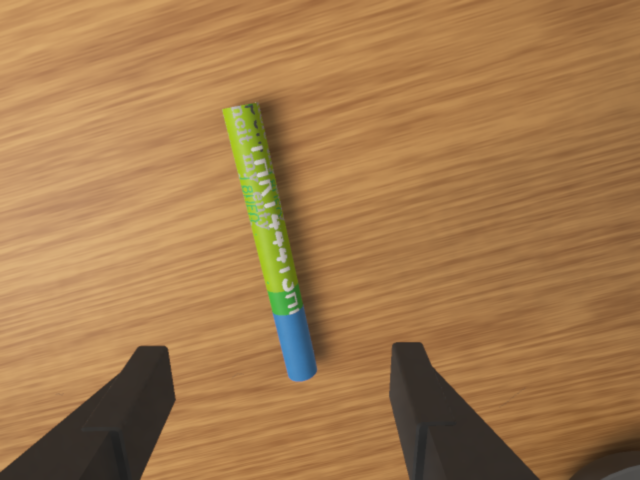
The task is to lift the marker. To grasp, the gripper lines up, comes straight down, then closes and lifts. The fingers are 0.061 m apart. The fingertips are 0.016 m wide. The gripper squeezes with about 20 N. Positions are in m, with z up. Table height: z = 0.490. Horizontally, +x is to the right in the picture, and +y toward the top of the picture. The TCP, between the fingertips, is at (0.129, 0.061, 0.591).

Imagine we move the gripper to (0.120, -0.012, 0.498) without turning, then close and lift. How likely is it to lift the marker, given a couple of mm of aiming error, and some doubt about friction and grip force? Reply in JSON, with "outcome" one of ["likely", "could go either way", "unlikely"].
{"outcome": "could go either way"}
